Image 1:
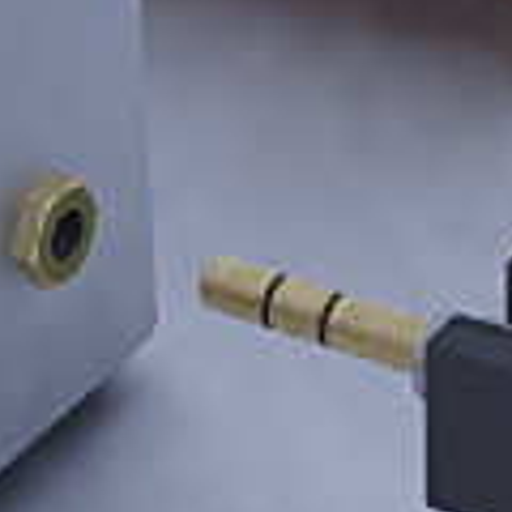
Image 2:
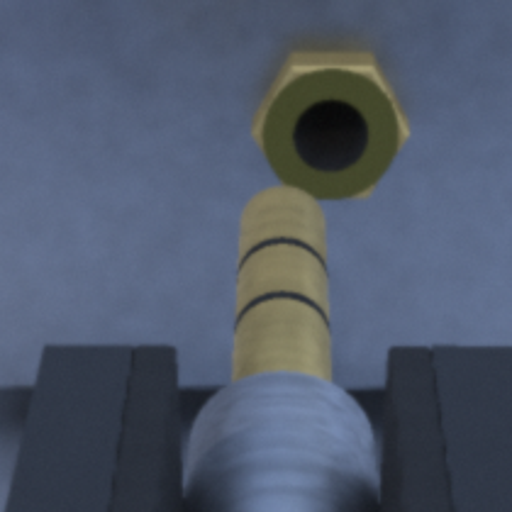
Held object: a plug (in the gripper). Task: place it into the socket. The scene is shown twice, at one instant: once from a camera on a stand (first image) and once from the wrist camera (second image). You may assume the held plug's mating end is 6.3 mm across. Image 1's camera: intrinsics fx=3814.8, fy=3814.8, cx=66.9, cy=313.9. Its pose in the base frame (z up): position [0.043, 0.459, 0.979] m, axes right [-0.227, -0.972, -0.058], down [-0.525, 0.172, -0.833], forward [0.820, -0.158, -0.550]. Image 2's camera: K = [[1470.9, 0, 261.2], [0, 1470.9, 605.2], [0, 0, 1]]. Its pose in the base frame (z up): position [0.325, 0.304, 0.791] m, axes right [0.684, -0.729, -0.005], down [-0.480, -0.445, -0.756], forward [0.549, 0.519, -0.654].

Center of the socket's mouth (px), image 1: (67, 235)
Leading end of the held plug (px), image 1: (209, 280)
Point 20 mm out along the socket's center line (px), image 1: (208, 280)
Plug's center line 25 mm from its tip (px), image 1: (398, 340)
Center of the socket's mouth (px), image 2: (330, 136)
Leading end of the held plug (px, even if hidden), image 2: (282, 220)
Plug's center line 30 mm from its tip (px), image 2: (281, 450)
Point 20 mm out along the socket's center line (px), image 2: (335, 242)
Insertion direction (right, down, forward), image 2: [0.02, -0.65, 0.76]
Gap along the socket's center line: 23.0 mm
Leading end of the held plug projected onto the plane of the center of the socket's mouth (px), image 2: (283, 99)
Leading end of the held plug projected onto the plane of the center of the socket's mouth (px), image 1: (45, 228)
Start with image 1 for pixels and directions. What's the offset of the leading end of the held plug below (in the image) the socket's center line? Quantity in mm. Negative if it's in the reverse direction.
0.0
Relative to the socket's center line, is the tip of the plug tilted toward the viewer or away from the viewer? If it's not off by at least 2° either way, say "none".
none
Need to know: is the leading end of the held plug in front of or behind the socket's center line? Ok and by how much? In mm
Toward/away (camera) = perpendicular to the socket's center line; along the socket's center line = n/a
In front, 5.3 mm
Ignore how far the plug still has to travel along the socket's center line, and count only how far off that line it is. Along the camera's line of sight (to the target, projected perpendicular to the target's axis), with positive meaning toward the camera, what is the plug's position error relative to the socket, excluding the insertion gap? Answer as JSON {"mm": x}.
{"mm": 5.3}
